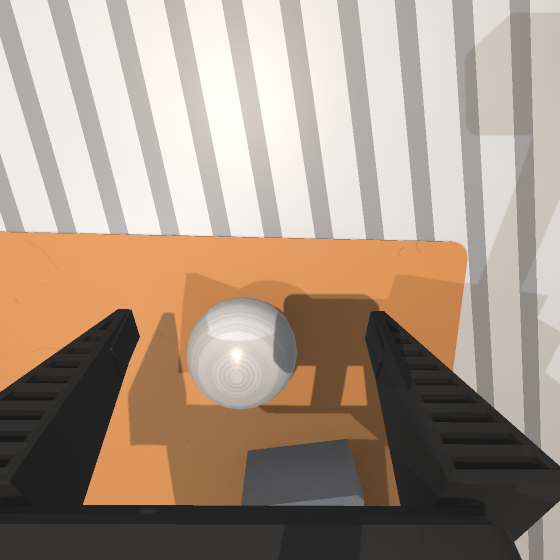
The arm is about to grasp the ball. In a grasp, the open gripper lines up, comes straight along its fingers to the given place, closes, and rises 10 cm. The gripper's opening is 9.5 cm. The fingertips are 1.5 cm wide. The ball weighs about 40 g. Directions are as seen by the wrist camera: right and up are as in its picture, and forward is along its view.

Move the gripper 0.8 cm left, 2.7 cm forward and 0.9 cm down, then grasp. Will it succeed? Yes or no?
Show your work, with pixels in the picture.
Open fingertips: (142, 334) and (338, 335)
Their height above the table: 1.7 cm
Way in: clear.
The fingers overlap it by 3.5 cm from their tips.
Width at the pads: 5.0 cm
Once gripped, the pads press on it head-on.
Weight: about 40 g
Center of mass: (242, 351)
The pads can hold that.
Answer: Yes

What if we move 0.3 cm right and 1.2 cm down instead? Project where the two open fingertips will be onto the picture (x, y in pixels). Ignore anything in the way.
(144, 352) and (375, 354)

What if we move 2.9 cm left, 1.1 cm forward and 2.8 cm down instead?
(79, 383) and (295, 385)

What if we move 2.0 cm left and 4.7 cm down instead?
(88, 438) and (319, 439)

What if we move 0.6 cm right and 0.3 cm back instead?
(147, 324) and (383, 325)

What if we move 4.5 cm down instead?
(136, 431) and (367, 433)

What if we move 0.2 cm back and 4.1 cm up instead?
(134, 222) and (368, 224)
